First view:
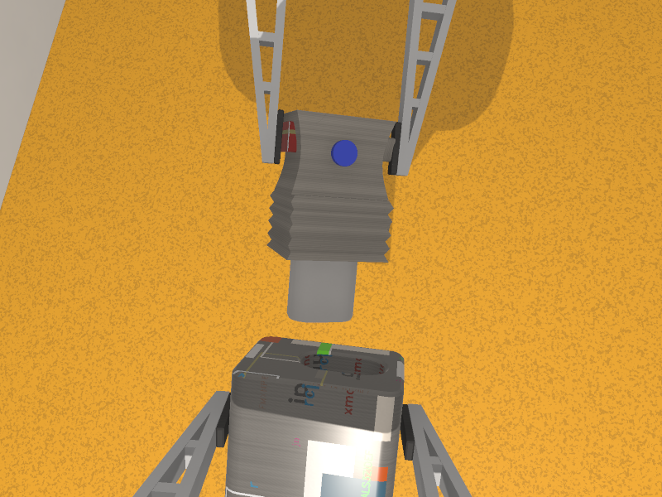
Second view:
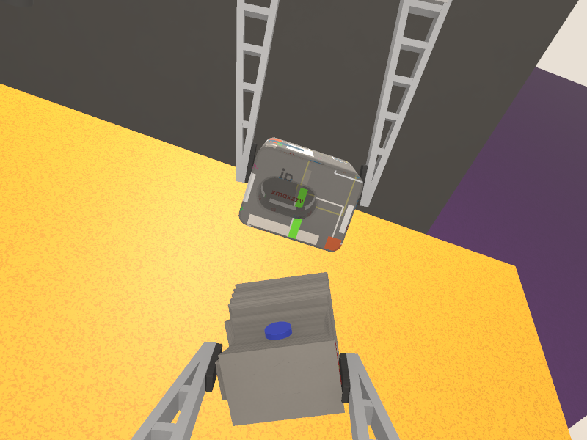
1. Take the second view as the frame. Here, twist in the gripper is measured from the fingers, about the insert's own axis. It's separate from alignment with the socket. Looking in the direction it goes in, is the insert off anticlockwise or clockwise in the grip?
anticlockwise
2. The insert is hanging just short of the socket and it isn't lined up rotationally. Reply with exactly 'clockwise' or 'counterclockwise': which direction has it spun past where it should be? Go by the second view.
counterclockwise
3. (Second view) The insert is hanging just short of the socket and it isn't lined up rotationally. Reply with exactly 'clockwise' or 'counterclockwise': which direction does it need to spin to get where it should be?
clockwise
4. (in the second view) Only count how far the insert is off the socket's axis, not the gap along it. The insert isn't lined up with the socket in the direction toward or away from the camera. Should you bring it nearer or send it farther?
Nearer
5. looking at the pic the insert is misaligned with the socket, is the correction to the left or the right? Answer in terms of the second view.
to the left
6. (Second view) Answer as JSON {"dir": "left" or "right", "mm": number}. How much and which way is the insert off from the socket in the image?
{"dir": "right", "mm": 4.7}
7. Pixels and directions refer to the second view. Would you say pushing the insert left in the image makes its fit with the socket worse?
No
